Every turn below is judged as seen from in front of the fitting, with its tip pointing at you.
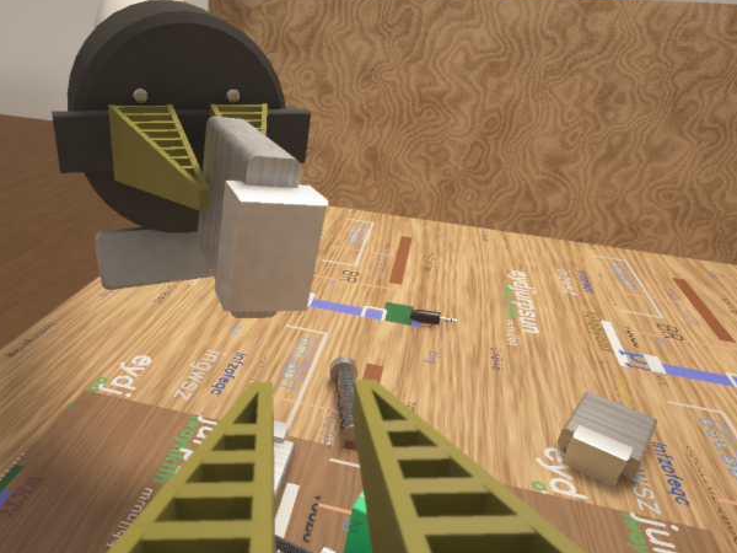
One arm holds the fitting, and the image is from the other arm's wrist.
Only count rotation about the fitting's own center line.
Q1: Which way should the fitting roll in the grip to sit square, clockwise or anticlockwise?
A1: Anticlockwise
